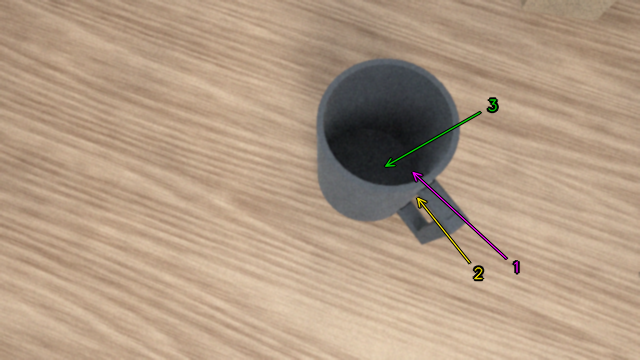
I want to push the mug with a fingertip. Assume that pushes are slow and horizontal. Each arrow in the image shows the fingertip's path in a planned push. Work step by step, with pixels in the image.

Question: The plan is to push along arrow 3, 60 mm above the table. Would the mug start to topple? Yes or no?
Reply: Center of mass: (380, 162)
Path: (480, 112) to (385, 166)
The push is 60 mm up, and the edge of the base is 38 mm past the center of mass.
Tipping takes table friction over about 0.6, and most tables have less.
Answer: No
